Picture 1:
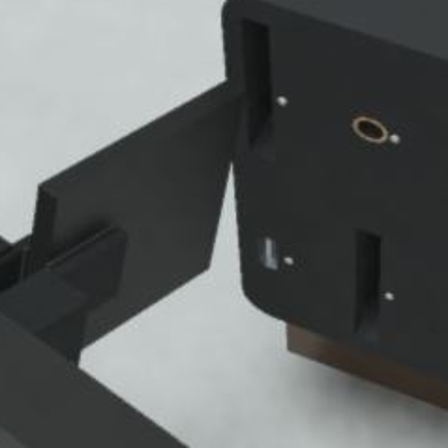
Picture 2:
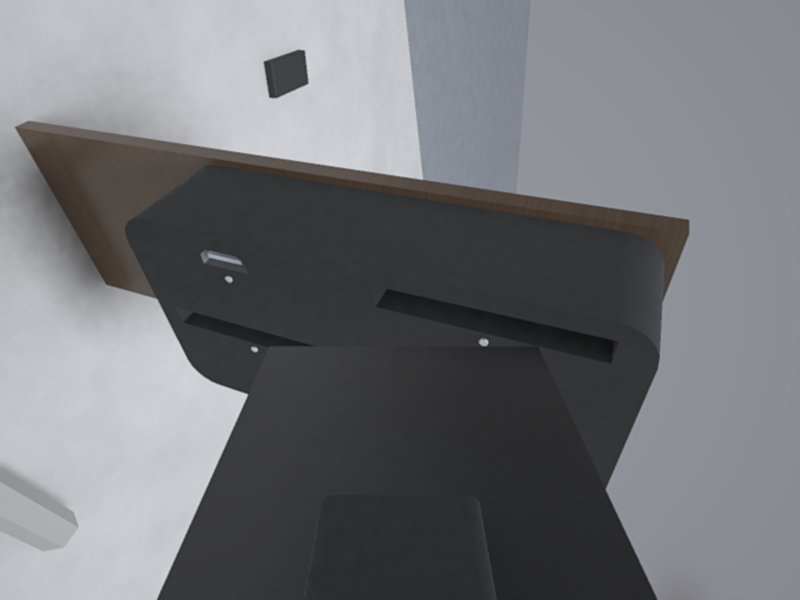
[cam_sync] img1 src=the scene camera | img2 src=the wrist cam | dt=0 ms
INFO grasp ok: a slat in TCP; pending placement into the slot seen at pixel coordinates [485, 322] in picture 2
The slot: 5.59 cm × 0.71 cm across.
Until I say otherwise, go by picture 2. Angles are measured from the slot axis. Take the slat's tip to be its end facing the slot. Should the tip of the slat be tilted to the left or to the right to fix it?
The tip should be tilted to the right.
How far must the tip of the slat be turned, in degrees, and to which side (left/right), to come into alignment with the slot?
16 degrees, right
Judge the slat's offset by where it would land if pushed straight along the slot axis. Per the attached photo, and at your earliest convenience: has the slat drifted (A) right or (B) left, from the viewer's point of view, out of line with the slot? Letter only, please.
B
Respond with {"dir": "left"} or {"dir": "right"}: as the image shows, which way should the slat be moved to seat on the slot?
{"dir": "right"}
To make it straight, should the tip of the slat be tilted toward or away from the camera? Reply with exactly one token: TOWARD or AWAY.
TOWARD
